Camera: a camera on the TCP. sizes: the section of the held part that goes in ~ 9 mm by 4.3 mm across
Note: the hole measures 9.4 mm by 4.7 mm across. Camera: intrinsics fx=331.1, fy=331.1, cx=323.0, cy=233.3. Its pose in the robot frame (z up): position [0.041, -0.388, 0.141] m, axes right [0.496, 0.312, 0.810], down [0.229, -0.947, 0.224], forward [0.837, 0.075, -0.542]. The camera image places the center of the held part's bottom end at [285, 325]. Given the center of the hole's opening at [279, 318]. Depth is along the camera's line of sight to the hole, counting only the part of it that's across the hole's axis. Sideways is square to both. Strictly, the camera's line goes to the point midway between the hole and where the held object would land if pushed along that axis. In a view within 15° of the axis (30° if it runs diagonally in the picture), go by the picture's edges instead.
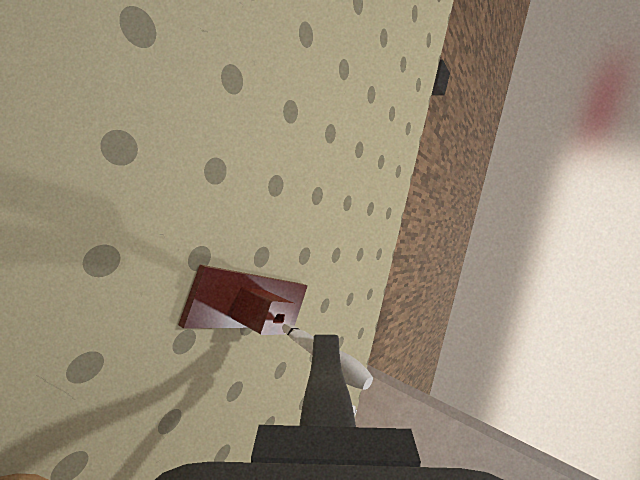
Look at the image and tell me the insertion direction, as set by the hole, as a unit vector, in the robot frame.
[0.00, 0.00, -1.00]
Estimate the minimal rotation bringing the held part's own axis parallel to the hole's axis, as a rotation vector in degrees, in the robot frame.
[-6, 3, 0]
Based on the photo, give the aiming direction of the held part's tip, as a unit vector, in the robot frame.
[0.06, 0.10, -0.99]
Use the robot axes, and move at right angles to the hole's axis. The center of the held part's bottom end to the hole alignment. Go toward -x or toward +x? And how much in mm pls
-x, 0.3 mm
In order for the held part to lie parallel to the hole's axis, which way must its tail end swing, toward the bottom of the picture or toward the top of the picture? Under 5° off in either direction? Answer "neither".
Up
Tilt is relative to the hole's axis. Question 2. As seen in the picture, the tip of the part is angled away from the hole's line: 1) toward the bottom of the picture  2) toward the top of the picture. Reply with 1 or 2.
2
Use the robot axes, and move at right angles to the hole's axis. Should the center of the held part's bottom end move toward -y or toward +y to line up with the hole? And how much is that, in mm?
+y, 2.3 mm
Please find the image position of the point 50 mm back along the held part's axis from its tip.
[357, 375]
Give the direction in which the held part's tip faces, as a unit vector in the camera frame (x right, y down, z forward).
[-0.75, -0.30, 0.59]
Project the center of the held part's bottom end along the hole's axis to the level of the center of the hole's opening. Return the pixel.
[278, 322]
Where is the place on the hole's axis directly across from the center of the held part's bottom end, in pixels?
[286, 321]
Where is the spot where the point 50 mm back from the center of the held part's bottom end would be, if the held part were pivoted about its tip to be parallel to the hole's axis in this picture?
[363, 364]
